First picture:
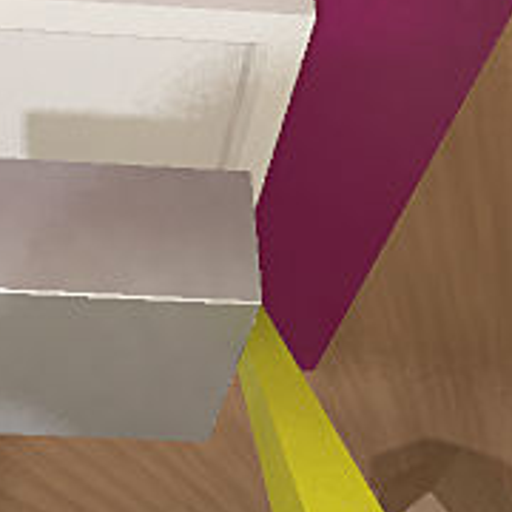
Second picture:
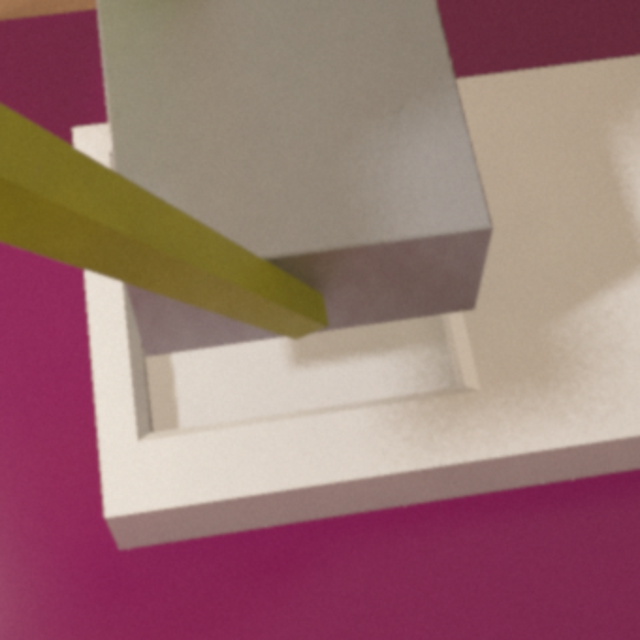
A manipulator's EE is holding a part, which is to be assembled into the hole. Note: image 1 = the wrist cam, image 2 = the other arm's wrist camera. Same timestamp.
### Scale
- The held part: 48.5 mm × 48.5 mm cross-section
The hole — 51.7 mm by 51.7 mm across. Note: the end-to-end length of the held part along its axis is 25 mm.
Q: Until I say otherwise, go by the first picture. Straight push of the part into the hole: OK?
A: Yes. It's lined up and straight, so push it straight in.
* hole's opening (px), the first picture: (97, 152)
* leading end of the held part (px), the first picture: (90, 255)
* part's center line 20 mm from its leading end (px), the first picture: (86, 351)
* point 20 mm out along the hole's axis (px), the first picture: (94, 234)
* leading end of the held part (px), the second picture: (288, 193)
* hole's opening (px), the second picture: (286, 265)
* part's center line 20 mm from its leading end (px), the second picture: (285, 120)
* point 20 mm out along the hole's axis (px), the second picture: (283, 204)
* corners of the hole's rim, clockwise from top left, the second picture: (121, 158), (407, 121), (465, 381), (148, 428)
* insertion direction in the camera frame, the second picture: [-0.01, 0.48, 0.88]
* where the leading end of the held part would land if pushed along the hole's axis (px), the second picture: (291, 267)
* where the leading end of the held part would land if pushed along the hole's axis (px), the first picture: (94, 155)
